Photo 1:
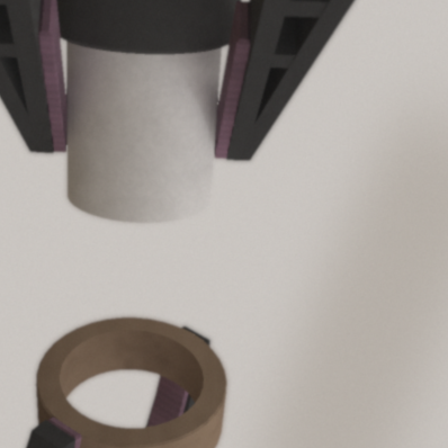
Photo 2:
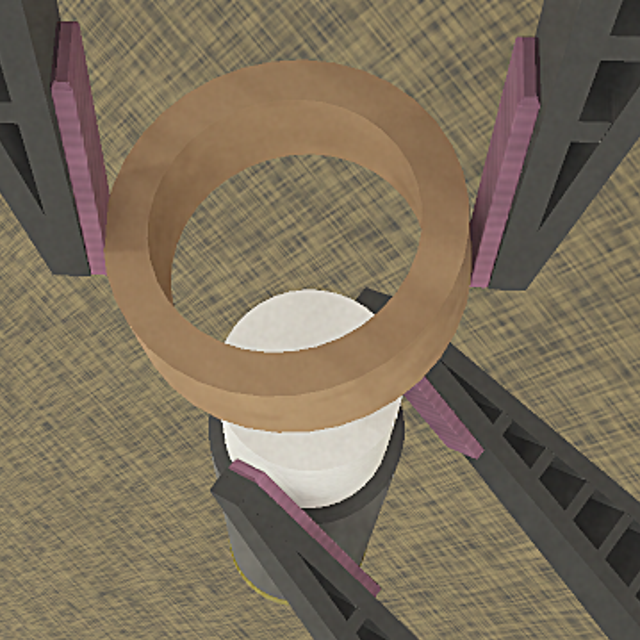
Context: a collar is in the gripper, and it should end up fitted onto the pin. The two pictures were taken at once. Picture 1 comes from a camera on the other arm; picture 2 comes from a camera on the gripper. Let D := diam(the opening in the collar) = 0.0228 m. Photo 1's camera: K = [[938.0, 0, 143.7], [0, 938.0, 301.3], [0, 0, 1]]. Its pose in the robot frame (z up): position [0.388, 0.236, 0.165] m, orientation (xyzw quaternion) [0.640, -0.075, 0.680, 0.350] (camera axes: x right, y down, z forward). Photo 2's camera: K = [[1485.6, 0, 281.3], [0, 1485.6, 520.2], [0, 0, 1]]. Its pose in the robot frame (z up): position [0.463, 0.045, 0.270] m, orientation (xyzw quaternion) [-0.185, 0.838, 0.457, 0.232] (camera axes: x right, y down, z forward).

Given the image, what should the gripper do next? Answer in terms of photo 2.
Tilt the collar's tail end 9° right and 6° toward the camera, pivoting on its leading end. Move the collar 1.7 mm right and 1.2 mm toward the camera. Then slide it straight on.

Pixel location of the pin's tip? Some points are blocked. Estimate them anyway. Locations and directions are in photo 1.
(138, 195)

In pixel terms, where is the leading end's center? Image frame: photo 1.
(131, 375)

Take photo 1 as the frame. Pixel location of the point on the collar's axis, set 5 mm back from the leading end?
(131, 398)

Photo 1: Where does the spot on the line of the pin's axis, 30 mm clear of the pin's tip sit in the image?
(132, 375)

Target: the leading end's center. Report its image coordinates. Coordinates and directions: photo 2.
(298, 270)

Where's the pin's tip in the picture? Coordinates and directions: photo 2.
(310, 379)

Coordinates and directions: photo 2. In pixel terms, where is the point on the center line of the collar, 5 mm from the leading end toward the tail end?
(290, 245)

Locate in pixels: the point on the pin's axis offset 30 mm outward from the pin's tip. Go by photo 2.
(316, 290)

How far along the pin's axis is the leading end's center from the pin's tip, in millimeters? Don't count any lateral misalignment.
31.4 mm

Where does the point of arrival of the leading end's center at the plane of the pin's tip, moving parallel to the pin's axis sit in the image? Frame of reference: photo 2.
(294, 367)

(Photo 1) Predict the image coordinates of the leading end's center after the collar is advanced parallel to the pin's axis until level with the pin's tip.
(138, 189)

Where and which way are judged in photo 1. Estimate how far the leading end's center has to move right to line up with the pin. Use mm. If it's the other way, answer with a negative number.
0.0
